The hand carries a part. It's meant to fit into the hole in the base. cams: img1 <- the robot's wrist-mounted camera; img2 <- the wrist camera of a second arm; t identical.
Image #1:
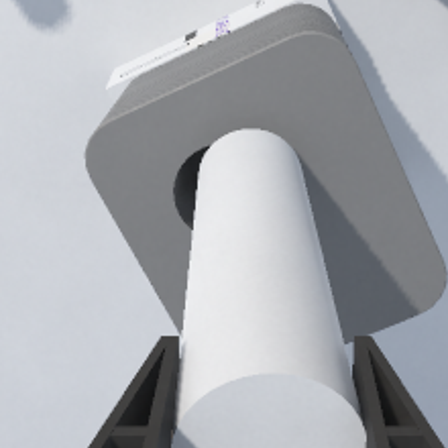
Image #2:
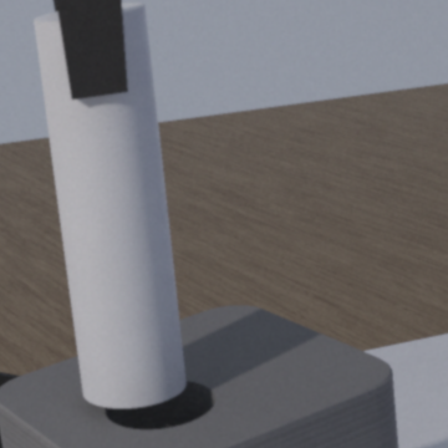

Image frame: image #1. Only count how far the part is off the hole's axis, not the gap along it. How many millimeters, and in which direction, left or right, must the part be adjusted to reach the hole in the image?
6 mm, left
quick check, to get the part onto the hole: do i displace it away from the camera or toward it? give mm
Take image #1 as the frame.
away from the camera, 6 mm
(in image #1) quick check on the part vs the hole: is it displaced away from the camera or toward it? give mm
toward the camera, 6 mm
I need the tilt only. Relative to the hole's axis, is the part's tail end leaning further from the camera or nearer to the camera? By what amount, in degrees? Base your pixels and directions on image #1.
Further, 1°
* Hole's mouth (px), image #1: (227, 193)
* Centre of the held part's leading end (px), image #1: (250, 177)
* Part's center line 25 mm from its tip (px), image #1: (253, 221)
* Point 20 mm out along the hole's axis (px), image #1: (222, 226)
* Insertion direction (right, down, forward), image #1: [0.00, -0.30, 0.96]
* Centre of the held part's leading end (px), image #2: (134, 387)
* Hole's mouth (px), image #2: (160, 404)
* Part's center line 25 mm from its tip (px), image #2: (123, 294)
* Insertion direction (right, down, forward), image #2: [0.16, 0.93, 0.34]
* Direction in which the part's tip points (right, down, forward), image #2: [0.13, 0.95, 0.29]
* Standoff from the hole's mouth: 0.3 cm
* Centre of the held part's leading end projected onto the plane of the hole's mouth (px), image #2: (135, 397)
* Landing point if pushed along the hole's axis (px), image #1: (250, 173)
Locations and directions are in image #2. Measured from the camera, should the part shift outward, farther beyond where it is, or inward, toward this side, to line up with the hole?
Inward
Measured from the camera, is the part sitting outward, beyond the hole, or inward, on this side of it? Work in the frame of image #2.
Outward
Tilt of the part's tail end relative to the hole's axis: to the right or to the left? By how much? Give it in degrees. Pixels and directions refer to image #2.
Right, 2°
